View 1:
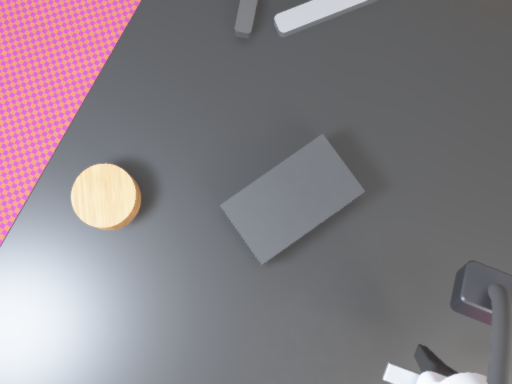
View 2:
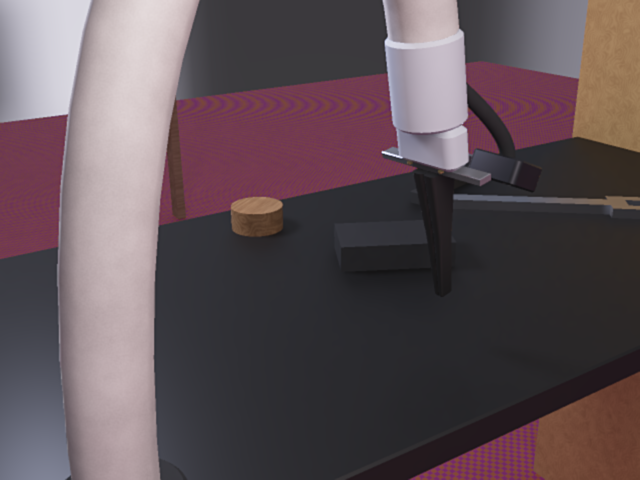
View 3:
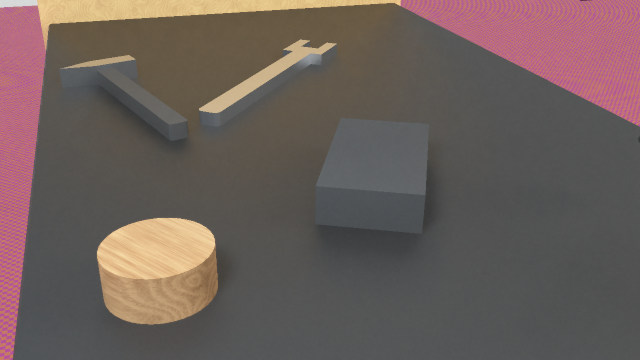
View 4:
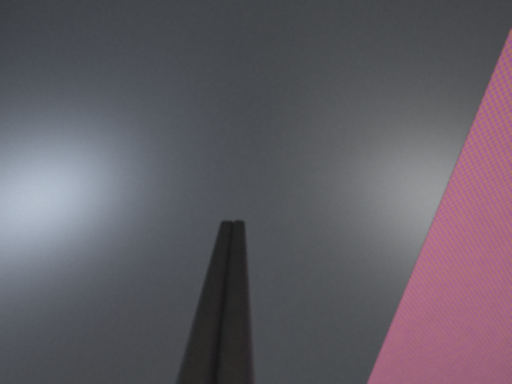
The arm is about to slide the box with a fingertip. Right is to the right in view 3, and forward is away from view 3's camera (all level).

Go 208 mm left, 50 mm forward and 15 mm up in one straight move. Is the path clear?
Yes
